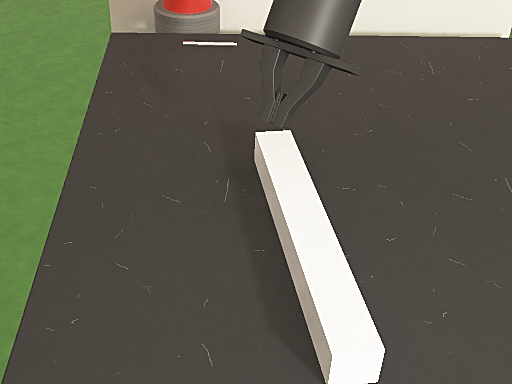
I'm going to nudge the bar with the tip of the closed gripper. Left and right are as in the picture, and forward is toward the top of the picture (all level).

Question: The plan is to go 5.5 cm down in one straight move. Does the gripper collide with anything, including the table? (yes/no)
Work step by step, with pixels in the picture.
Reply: Path of the gripper's tip: [272, 123] to [269, 181]
Height above the table: 7.4 cm to 1.8 cm
After 4.2 cm, a finger hits the bar at [283, 172].
Answer: yes
